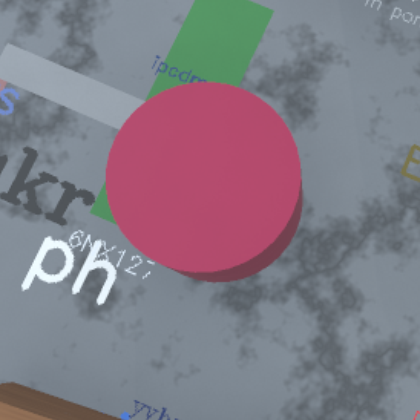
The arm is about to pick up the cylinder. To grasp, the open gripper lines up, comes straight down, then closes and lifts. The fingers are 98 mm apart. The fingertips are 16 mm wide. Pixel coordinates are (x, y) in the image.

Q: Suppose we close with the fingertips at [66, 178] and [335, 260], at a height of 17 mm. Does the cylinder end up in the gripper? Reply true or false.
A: true
